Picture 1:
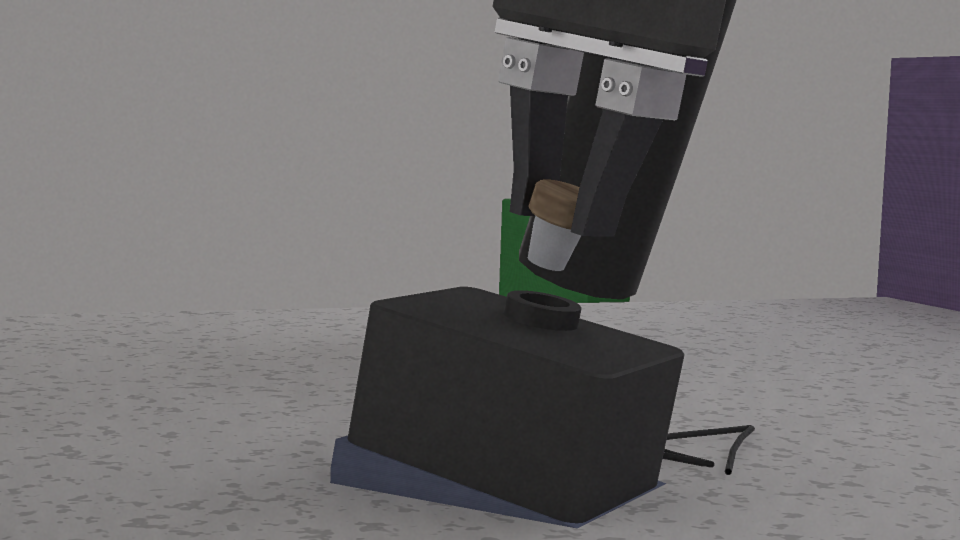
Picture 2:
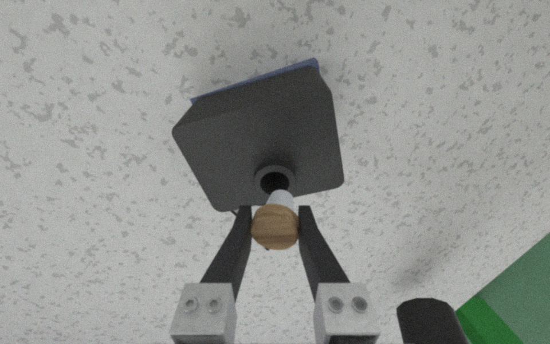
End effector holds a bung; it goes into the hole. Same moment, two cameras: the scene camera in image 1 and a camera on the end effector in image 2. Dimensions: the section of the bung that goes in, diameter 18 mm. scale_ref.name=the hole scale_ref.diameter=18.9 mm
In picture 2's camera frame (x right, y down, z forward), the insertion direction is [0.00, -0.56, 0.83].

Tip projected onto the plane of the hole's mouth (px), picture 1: [539, 296]
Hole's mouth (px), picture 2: [274, 183]
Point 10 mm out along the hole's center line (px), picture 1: [549, 273]
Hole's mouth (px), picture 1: [544, 300]
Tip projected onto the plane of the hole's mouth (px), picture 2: [281, 185]
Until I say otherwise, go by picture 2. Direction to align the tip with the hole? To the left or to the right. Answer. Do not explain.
Left
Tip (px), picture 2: [281, 198]
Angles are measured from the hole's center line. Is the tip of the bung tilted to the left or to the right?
The tip is tilted to the right.
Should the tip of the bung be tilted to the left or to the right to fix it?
The tip should be tilted to the left.
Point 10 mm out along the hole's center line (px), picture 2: [274, 193]
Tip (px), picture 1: [545, 262]
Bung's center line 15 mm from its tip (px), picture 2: [277, 216]
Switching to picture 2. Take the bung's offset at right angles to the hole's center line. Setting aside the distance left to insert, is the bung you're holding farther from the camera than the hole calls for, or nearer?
Farther
